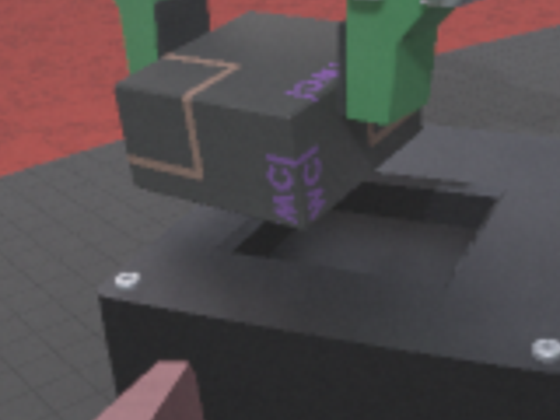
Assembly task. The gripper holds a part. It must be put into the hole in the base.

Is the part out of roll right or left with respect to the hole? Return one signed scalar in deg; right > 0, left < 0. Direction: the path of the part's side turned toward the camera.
-12
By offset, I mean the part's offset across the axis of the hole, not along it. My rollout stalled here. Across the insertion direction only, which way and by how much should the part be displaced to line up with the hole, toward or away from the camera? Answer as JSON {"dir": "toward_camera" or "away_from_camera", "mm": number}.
{"dir": "toward_camera", "mm": 5.2}
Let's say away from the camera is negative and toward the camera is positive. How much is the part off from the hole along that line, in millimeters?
-5.2 mm
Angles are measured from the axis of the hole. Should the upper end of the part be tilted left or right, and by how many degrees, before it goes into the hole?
Right, 4 degrees
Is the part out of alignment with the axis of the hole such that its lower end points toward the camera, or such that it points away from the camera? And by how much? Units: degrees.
Away, 6°
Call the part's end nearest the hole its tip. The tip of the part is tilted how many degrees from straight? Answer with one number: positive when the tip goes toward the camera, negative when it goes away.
-6°
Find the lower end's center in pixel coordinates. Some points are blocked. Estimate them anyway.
[280, 159]
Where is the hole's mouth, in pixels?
[370, 216]
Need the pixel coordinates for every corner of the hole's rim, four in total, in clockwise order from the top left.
[226, 247], [314, 167], [498, 189], [442, 278]
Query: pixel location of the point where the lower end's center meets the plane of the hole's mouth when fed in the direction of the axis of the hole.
[283, 210]
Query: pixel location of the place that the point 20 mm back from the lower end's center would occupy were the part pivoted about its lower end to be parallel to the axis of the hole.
[276, 68]
